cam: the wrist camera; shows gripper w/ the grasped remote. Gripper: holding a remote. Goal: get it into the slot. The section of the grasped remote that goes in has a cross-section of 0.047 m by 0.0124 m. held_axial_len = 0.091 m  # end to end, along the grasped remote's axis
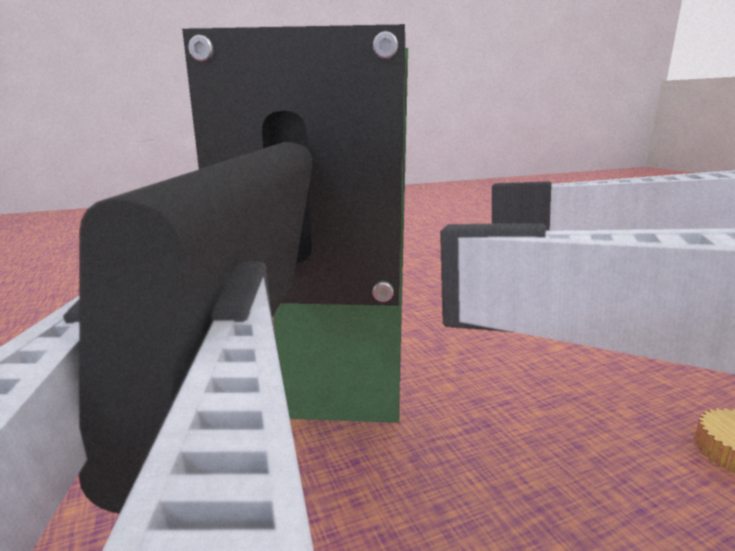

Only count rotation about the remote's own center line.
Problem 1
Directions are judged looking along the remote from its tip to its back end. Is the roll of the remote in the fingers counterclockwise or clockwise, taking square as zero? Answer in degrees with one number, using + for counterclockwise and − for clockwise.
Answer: +12
